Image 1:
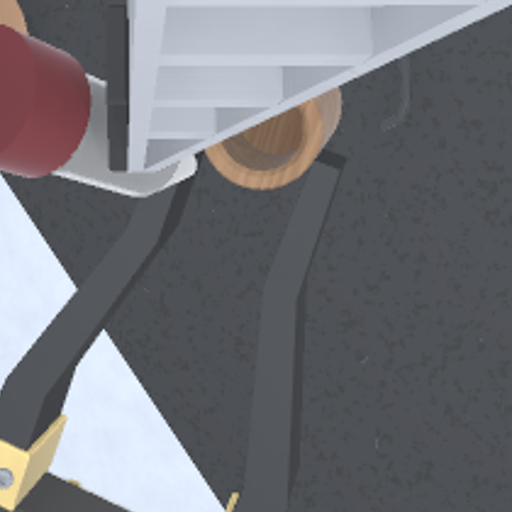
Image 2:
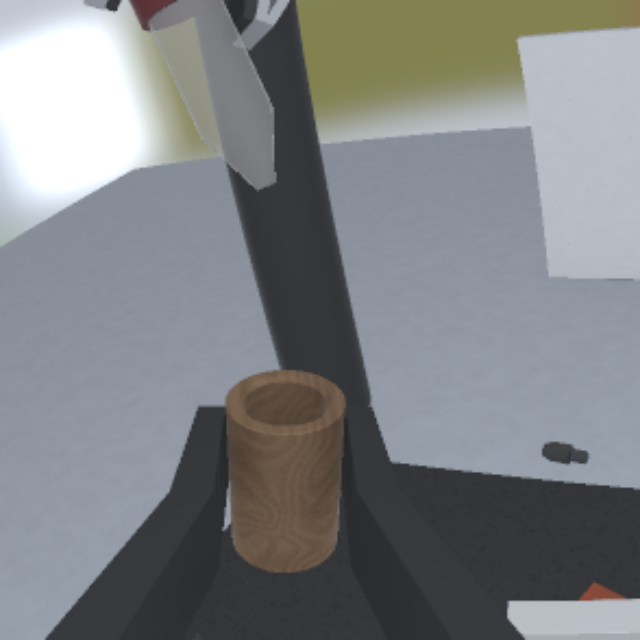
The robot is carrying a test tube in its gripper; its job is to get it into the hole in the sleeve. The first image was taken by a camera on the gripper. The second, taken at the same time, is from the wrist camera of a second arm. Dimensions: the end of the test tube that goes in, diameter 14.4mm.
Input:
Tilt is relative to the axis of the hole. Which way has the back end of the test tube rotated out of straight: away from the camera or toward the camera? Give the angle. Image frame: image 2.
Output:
Away from the camera, 14°
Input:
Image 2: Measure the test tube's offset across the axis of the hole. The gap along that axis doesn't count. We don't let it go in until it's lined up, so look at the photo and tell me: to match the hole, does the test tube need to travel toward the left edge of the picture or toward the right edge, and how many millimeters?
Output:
Toward the right edge, 3.7 mm
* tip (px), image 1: [187, 166]
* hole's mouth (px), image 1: [259, 129]
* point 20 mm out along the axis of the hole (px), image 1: [241, 145]
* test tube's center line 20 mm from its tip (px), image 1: [115, 140]
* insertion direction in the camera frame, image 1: [0.30, -0.28, 0.91]
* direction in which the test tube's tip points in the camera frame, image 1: [0.58, 0.10, 0.81]
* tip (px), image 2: [266, 186]
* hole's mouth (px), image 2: [285, 399]
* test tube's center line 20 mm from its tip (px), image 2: [221, 89]
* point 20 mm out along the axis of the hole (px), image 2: [285, 314]
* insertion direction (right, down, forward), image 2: [0.00, 0.89, 0.45]
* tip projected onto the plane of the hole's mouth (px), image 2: [268, 400]
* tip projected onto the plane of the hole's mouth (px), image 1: [242, 125]
